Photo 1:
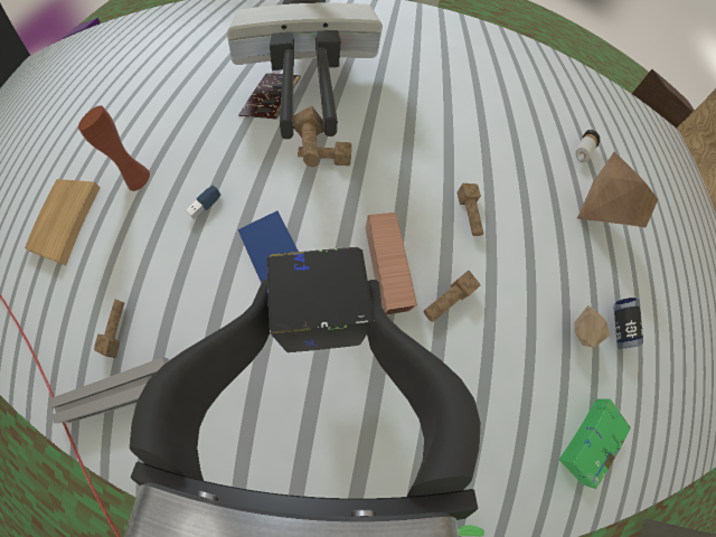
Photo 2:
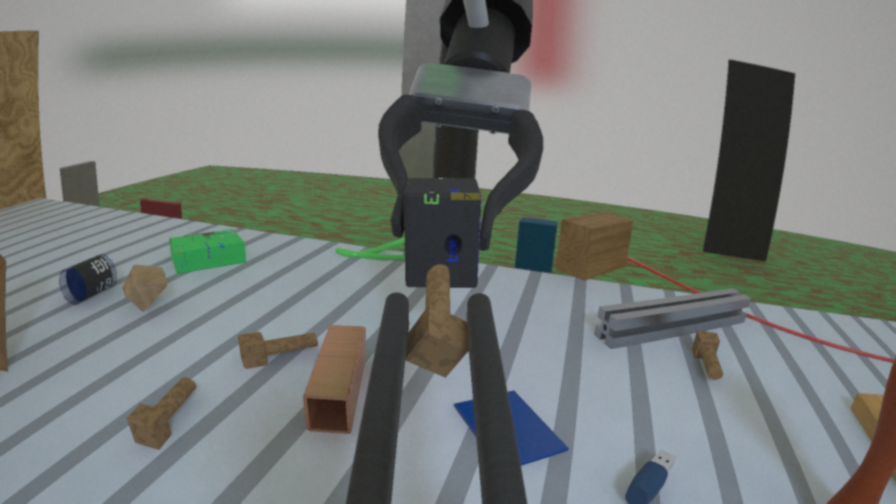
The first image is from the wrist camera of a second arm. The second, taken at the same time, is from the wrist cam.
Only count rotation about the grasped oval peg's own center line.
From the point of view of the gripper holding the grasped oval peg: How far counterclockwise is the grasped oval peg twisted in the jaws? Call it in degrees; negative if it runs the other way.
-31
